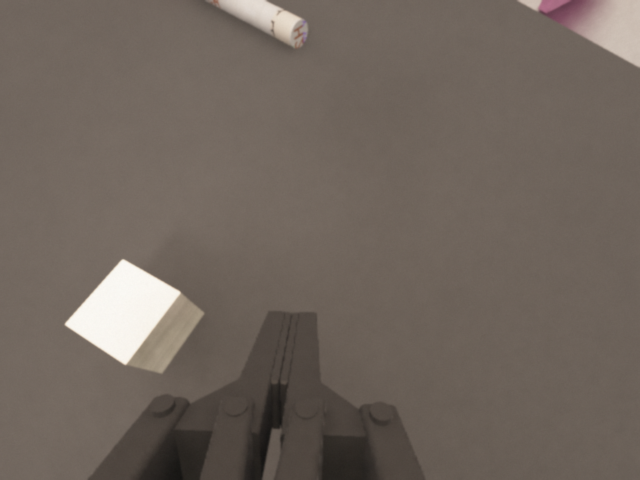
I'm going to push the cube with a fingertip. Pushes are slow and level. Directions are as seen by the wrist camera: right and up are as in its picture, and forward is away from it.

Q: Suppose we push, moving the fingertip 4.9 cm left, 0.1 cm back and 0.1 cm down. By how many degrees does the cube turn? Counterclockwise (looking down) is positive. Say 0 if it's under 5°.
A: -15

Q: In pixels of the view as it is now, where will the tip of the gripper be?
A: (142, 336)
